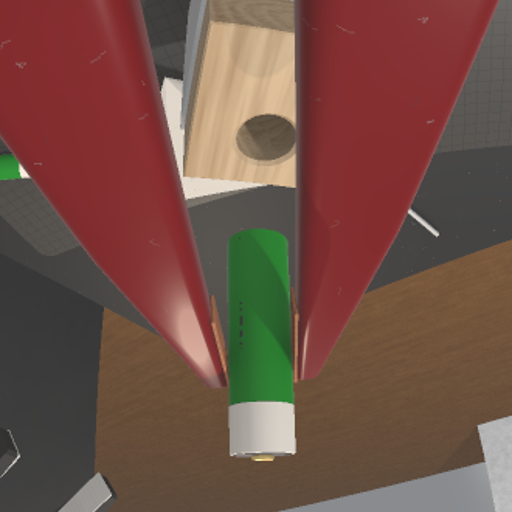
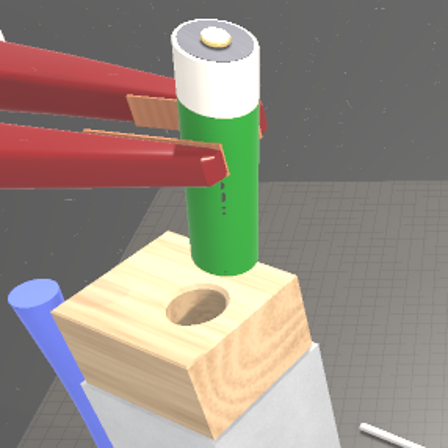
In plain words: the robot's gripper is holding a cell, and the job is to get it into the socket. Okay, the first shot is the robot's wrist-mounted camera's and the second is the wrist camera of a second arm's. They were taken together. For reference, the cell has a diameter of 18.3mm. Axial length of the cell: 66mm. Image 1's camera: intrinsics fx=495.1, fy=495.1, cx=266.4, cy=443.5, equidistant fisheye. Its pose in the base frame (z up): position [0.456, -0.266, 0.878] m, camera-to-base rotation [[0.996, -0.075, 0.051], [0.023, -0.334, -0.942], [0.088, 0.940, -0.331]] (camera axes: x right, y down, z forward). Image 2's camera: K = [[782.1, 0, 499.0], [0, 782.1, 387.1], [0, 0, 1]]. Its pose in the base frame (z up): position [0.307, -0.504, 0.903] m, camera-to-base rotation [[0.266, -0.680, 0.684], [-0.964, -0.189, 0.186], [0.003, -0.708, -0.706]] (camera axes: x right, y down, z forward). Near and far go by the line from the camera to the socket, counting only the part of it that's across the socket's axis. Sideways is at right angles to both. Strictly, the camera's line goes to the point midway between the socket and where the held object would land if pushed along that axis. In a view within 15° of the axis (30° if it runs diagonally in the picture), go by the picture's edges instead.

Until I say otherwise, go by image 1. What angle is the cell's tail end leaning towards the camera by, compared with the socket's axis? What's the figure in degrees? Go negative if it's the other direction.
-14
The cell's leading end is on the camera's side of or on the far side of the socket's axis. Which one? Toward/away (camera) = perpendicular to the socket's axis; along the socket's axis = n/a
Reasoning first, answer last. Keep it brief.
Image 1: tip at (257, 242), socket at (266, 140)
Image 2: tip at (225, 254), socket at (195, 303)
Let g be the gap along the axis, d the offset away from image 1's camera, and s the offset to the right in image 1
s ≈ -6.8 mm
In image 1 it looks 30.8 mm out along the axis: 0.58 g + 0.81 d + 0.03 s = 30.8
In image 2 it looks 11.1 mm out along the axis: 0.81 g - 0.34 d + 0.48 s = 11.1
Solving: g = 26.0 mm, d = 19.7 mm
Answer: Far side
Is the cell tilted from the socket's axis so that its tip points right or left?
Right
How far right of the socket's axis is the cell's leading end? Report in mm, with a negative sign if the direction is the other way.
-6.8
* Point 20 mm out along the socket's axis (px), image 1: (272, 179)
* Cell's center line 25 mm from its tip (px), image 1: (259, 317)
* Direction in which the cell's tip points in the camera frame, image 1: [-0.03, -1.00, 0.08]
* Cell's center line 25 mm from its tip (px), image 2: (222, 184)
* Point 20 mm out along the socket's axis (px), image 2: (177, 251)
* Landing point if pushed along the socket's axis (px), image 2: (245, 324)
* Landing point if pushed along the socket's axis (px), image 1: (251, 188)
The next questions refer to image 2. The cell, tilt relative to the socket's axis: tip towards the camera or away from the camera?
Away
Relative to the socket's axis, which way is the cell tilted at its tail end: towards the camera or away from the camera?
Towards
